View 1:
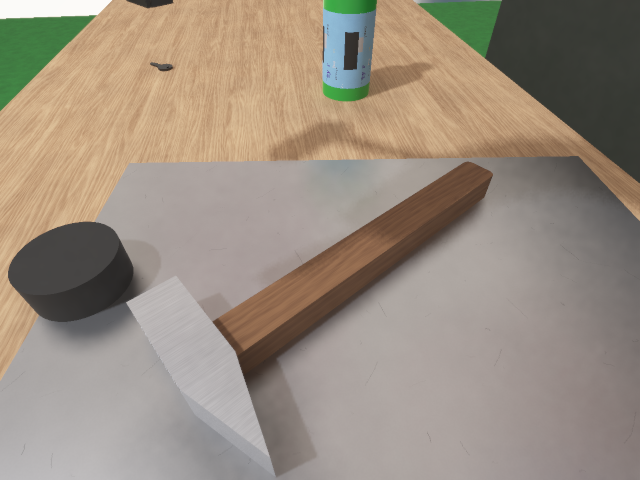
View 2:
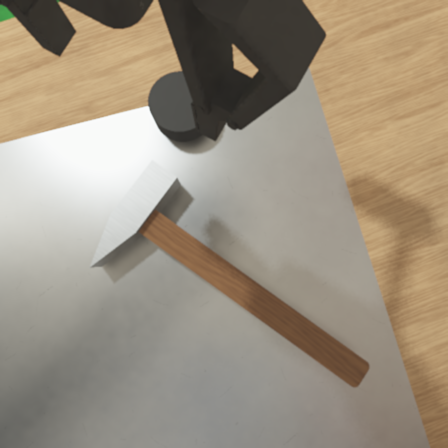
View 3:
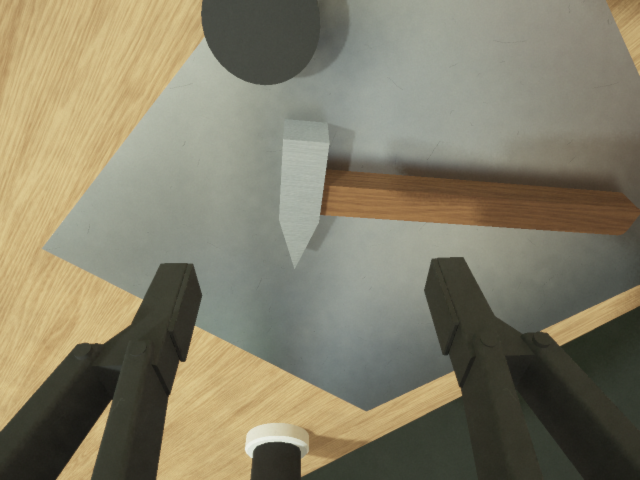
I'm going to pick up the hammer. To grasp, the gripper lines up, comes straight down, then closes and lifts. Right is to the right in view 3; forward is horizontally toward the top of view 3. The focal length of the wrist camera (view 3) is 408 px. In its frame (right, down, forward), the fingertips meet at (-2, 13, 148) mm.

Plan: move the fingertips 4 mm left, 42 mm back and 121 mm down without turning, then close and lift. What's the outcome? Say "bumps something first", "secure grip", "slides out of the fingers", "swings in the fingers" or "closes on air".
closes on air

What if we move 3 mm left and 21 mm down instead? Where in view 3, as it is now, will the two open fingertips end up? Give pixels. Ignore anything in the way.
(200, 240) and (407, 236)

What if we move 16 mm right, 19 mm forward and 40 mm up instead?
(216, 339) and (537, 331)
